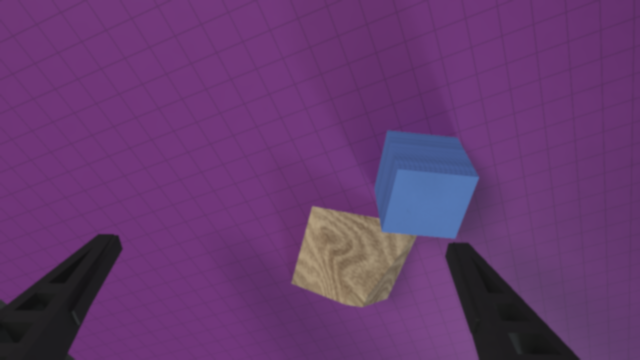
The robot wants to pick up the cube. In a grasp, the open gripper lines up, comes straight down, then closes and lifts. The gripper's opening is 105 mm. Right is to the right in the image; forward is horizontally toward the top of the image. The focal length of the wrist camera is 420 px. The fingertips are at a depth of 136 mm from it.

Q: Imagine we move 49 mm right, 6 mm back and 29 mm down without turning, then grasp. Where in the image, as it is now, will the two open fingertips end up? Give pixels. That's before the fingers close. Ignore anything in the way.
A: [281, 203] and [552, 209]

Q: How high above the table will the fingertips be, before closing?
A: 11 mm

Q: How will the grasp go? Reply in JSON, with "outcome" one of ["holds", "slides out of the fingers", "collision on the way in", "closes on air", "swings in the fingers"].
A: {"outcome": "holds"}
